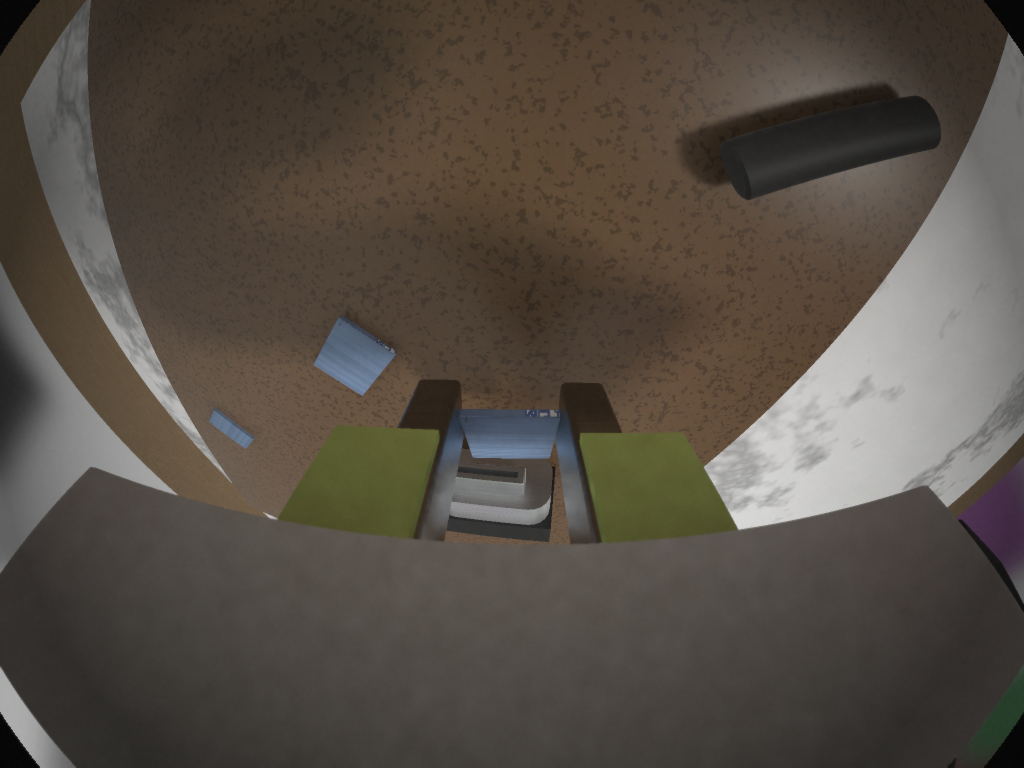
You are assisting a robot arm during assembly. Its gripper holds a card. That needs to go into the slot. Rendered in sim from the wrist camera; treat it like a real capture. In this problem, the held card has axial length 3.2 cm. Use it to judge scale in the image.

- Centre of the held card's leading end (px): (511, 455)
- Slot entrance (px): (485, 472)
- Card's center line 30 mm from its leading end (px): (509, 416)
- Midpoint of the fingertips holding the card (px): (510, 411)
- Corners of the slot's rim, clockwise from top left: (455, 466), (518, 472), (517, 477), (454, 471)
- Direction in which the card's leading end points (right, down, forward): [0.01, 0.49, 0.87]
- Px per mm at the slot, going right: 2.6
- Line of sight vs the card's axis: 18.2°
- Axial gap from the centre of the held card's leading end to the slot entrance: 25 mm
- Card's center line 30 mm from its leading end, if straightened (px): (506, 389)
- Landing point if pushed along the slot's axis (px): (514, 491)
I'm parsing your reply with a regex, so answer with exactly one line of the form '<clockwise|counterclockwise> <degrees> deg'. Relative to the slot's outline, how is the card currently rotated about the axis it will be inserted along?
counterclockwise 5.9 deg
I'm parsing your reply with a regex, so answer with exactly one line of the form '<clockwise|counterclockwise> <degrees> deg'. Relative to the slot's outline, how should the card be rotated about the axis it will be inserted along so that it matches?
clockwise 5.9 deg
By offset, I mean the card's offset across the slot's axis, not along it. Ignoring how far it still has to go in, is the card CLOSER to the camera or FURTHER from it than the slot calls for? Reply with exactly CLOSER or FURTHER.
CLOSER
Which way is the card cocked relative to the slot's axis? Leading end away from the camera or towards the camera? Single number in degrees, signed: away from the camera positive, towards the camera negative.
15.3
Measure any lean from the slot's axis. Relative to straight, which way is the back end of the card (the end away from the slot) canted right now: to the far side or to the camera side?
Camera side
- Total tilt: 15.3°
